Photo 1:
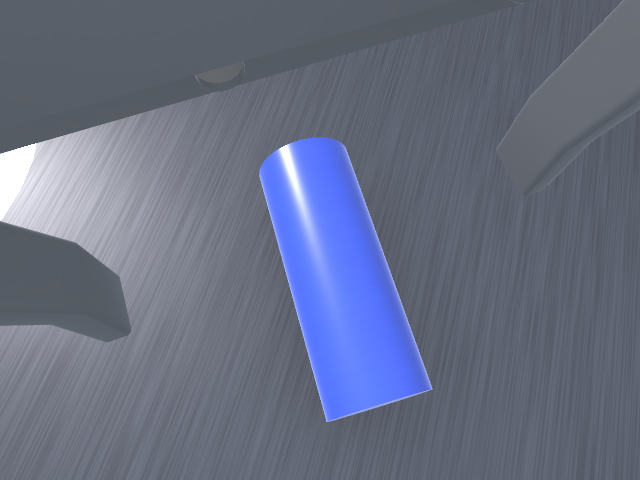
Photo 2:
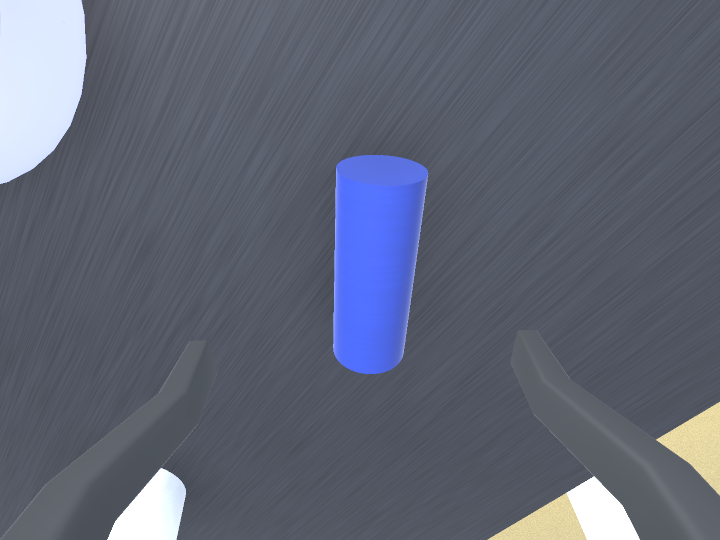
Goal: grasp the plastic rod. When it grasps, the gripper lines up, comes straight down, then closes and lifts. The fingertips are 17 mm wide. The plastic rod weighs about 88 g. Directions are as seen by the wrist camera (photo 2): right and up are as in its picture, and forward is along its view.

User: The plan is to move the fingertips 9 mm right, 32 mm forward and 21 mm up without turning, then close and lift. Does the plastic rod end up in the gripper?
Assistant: No.
